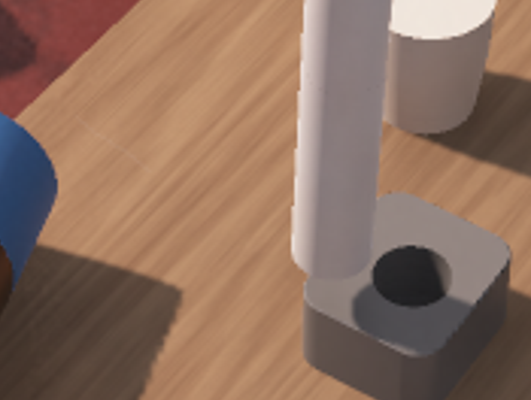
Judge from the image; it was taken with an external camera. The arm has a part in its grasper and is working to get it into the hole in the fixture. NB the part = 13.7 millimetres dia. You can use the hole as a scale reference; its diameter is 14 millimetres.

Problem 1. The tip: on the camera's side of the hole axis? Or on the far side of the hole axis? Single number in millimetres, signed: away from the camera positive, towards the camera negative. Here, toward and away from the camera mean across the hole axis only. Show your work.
Tip at (331, 249), hole at (412, 276)
Gap along the axis ≈ 10.1 mm
Pushed straight in, it lands at (330, 289)
Its miss has a component of 16.1 px towards the camera
Scale that way ≈ 4.42 px/mm
Offset = 16.1 / 4.42 = 3.6 mm
So: -3.6
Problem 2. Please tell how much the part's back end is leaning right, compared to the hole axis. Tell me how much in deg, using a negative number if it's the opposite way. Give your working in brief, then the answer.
Tip at (331, 249)
50 mm back along its center line: (345, 41)
If it were straight, that would be at (337, 33)
The difference has a component of 8.9 px right
At about 6.35 px/mm, that's 8.9 / 6.35 = 1.4 mm
Its back end leans asin(1.4 / 50) = 2° that way, so its tip points left
So: 2
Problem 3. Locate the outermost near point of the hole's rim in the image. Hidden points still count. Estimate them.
(411, 307)
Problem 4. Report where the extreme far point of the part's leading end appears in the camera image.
(333, 218)
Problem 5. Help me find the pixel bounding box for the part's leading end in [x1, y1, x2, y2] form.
[291, 218, 372, 280]
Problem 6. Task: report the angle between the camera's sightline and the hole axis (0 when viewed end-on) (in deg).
42 deg
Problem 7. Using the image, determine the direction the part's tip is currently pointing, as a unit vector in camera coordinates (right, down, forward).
[-0.06, 0.76, 0.65]
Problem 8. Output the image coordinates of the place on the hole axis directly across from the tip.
(414, 236)
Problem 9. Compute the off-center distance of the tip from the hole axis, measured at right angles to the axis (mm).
14.3 mm
